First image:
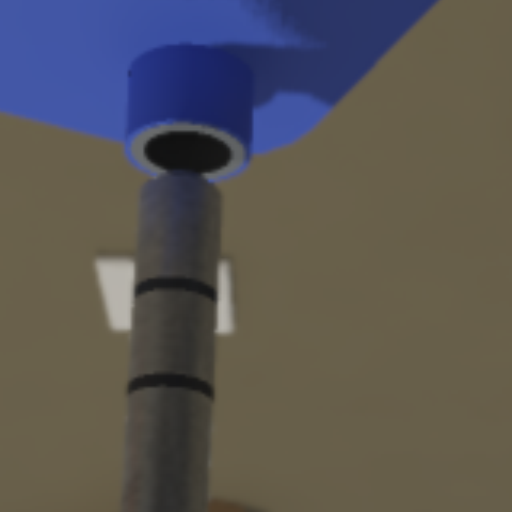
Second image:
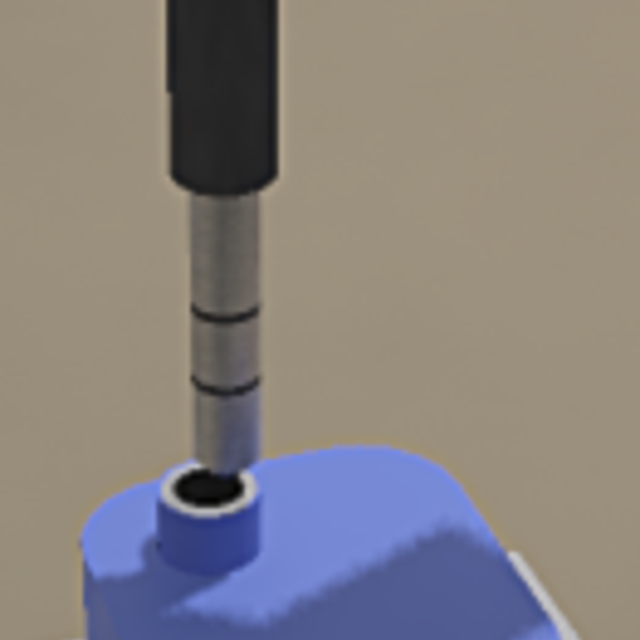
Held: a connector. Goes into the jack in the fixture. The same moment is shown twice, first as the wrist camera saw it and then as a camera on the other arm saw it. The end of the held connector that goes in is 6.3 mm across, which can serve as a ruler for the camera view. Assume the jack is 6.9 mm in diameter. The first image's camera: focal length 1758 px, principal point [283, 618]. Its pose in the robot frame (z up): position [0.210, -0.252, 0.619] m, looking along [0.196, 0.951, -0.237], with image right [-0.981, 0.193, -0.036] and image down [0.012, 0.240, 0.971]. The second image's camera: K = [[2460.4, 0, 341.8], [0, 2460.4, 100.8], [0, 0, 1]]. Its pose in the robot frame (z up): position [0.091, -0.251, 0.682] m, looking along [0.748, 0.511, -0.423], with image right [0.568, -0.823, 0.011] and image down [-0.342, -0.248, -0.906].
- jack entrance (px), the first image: [187, 152]
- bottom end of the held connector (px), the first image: [181, 184]
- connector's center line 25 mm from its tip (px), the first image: [164, 499]
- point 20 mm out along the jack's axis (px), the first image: [175, 395]
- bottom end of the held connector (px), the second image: [227, 462]
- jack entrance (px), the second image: [208, 488]
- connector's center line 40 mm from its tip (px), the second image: [222, 67]
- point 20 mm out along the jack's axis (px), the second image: [206, 302]
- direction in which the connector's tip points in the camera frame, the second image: [-0.01, 0.91, 0.42]
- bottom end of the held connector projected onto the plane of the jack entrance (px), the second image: [227, 498]
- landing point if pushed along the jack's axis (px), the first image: [184, 136]
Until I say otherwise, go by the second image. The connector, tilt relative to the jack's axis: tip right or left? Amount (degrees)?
0.0°
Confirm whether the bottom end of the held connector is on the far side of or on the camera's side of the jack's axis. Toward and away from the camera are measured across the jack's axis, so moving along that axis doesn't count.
camera's side
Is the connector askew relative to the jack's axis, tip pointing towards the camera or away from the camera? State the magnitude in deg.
away, 0.1°
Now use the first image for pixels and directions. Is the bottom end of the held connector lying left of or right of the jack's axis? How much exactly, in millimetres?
left, 0.4 mm
